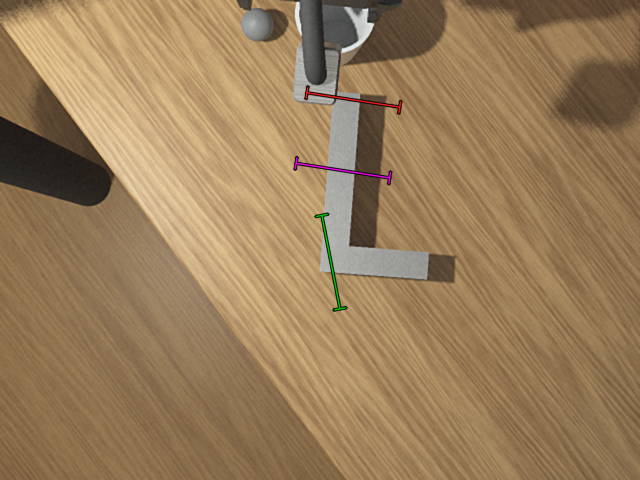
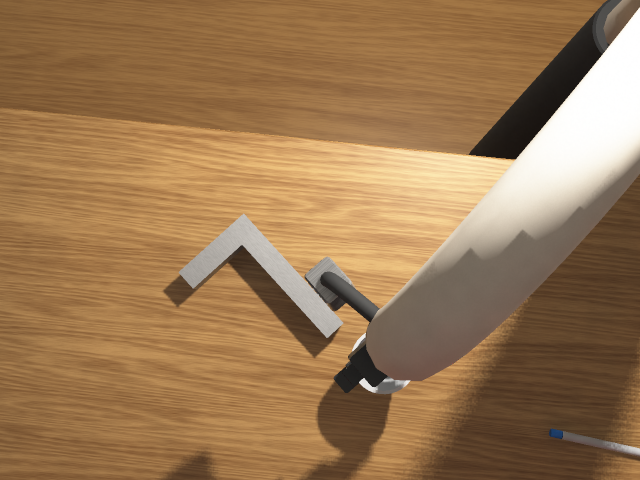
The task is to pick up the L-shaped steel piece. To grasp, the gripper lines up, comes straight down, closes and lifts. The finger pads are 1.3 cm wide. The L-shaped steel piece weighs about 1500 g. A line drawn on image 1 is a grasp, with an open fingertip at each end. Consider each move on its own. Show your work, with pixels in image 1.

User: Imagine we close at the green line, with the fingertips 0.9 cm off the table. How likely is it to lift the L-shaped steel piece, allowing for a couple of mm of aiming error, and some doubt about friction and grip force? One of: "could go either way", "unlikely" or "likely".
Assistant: Open fingertips: (321, 215) and (339, 308)
Way in: a finger hits the L-shaped steel piece at (324, 212).
Answer: unlikely

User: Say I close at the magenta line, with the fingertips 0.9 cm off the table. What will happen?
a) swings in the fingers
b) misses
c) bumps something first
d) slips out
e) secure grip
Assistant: Open fingertips: (296, 163) and (389, 177)
Way in: clear.
The fingers overlap it by 2.4 cm from their tips.
Width at the pads: 2.5 cm
Once gripped, the pads press on it head-on.
Weight: about 1500 g
Center of mass: (353, 208), 3.9 cm horizontally from the middle of where it's gripped
That's more twist than the pads can resist.
Answer: a
